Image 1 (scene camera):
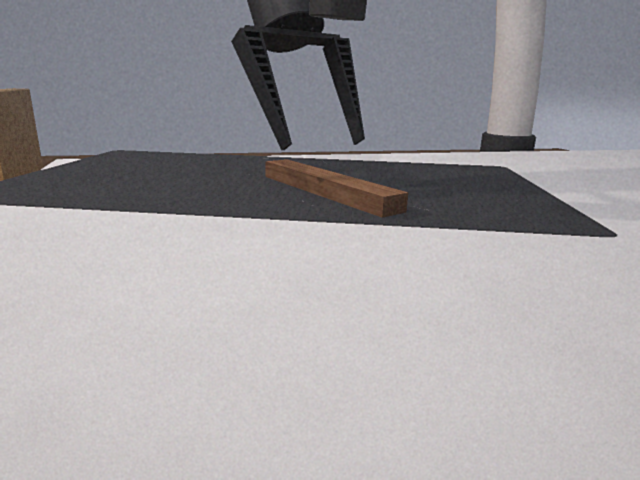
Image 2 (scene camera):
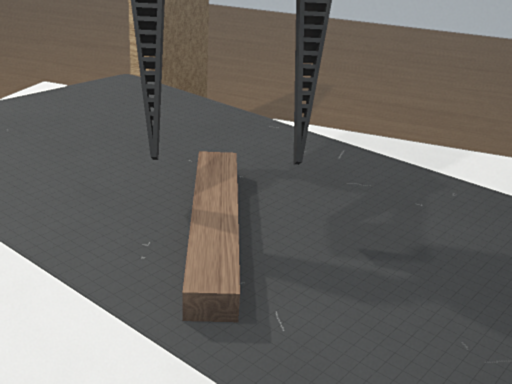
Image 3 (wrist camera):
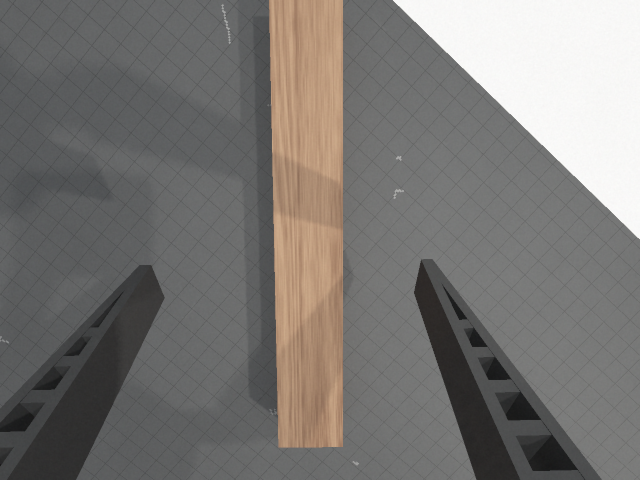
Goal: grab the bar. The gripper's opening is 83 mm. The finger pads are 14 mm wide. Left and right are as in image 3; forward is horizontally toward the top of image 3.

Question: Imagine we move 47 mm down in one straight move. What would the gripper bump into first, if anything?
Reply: The table

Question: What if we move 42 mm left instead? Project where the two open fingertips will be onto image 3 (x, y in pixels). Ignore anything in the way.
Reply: [27, 282] and [287, 276]
